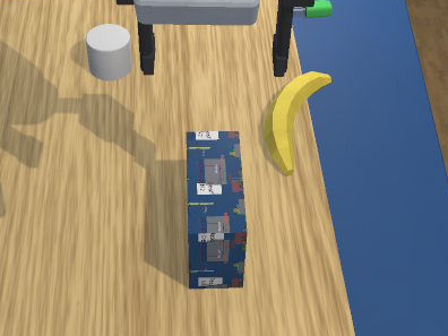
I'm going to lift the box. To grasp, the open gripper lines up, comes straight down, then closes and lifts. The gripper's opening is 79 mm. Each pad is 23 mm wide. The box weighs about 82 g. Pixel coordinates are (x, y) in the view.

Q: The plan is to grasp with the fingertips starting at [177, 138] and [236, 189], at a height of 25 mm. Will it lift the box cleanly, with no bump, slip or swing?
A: No
